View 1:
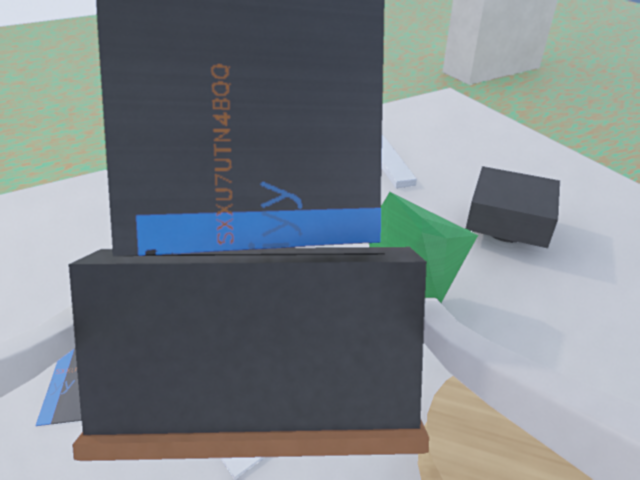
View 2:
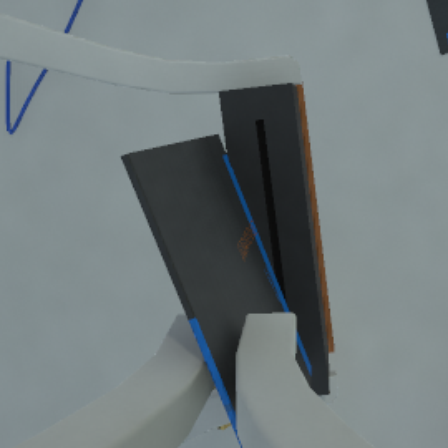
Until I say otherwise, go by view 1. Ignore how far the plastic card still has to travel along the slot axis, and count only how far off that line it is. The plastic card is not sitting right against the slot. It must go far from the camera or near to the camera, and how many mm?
Far from the camera, by 2.6 mm.

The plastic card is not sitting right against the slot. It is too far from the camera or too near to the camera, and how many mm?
Too near to the camera, by 2.6 mm.

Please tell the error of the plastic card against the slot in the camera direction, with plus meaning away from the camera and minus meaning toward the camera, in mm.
-2.6 mm
